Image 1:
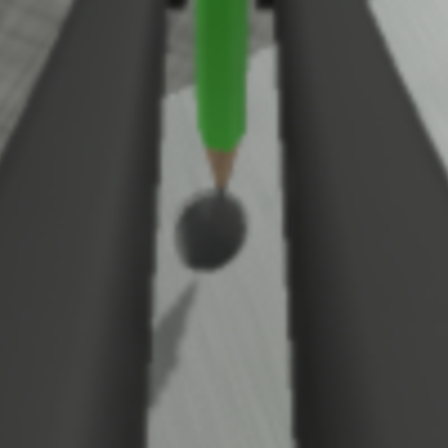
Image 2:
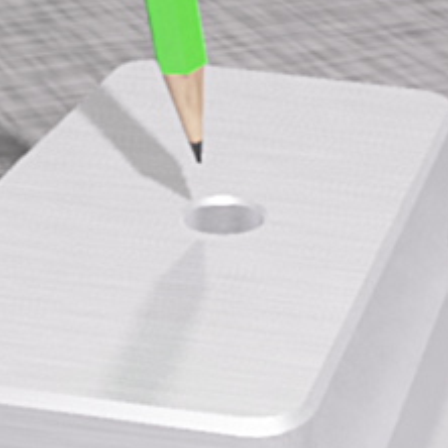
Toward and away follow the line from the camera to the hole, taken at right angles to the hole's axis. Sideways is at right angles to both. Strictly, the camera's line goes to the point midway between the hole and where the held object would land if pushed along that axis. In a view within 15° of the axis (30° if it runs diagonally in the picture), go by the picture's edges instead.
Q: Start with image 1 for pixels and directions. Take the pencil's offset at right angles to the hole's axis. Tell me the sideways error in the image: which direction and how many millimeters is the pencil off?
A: Right, 4 mm
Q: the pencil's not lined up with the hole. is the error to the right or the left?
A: to the right
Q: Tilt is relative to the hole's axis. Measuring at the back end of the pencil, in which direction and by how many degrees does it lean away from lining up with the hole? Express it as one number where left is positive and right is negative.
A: -12.8°
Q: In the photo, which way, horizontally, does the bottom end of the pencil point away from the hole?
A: Left
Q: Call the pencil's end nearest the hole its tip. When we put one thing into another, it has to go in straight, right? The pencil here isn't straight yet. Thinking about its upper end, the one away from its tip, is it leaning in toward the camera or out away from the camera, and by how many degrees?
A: In toward the camera, 5.9 degrees.
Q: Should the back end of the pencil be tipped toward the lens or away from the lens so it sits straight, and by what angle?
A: Away from the lens, 5.9°
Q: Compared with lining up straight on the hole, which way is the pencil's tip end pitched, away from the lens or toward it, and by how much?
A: Away from the lens, 5.9°
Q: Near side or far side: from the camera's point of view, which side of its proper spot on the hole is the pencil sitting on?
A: Near side
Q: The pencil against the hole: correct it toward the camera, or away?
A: away
